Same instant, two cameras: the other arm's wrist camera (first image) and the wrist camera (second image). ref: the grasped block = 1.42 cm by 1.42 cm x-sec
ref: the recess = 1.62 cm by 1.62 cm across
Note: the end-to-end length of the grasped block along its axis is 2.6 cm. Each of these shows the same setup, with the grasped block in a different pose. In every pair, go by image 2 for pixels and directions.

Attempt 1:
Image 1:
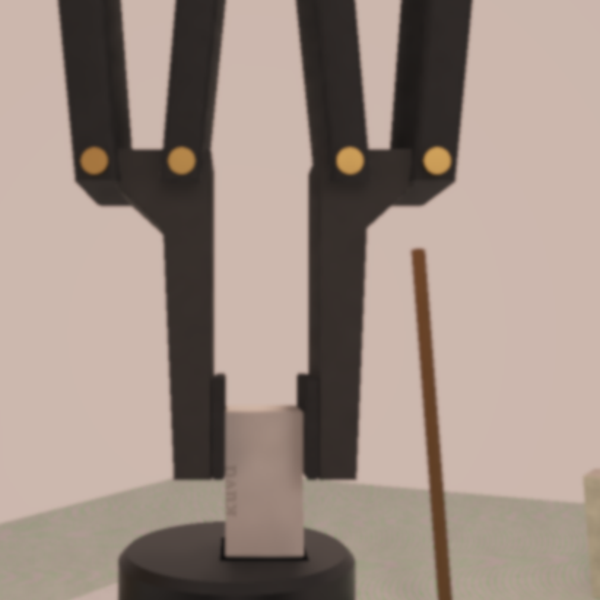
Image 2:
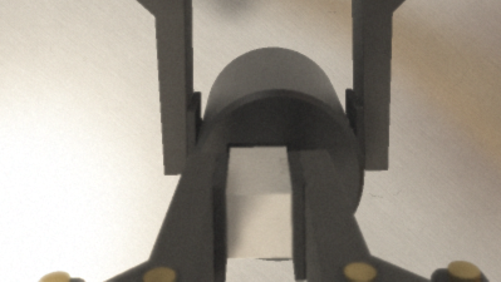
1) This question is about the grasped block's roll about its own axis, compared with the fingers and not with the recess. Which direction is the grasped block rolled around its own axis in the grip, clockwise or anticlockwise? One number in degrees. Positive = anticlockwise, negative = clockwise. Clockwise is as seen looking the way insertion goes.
0
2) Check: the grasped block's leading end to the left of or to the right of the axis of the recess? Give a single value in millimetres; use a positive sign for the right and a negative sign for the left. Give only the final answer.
0.0
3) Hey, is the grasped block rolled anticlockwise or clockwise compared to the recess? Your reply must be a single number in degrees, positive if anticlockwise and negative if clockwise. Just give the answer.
0
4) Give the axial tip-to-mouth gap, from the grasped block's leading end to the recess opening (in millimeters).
0.4

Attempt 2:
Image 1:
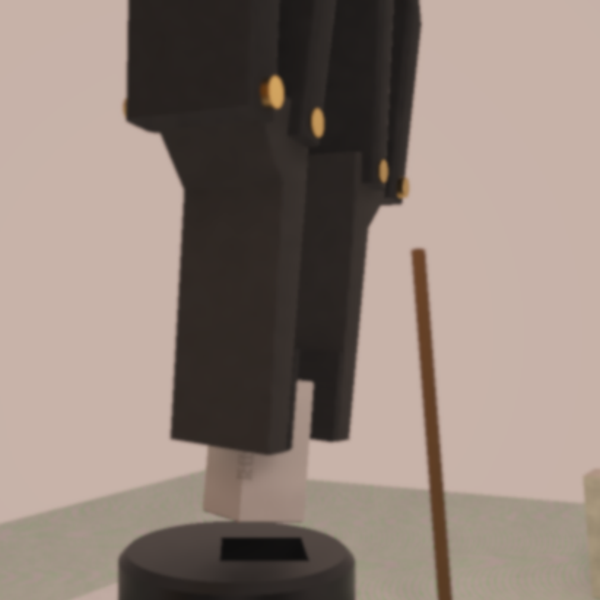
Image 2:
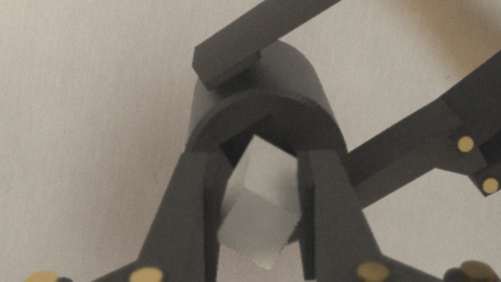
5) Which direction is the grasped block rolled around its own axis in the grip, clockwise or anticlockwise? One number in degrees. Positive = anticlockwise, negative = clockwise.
-30
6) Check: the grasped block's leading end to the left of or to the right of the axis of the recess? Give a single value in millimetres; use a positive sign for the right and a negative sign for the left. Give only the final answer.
0.8
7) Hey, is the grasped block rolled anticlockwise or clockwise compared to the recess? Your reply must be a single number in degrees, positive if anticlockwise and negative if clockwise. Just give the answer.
30
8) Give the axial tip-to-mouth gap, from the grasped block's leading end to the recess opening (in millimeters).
6.1

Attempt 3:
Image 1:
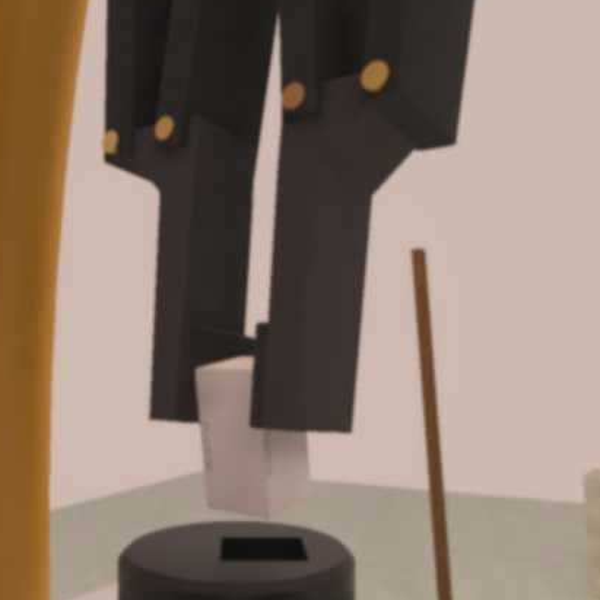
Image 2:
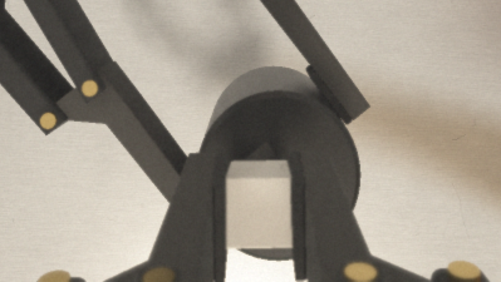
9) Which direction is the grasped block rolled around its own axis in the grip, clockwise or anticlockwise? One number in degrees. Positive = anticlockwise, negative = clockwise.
0
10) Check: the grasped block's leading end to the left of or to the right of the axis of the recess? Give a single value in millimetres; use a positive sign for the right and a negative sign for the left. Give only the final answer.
-0.5
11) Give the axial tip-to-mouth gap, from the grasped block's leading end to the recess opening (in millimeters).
9.4
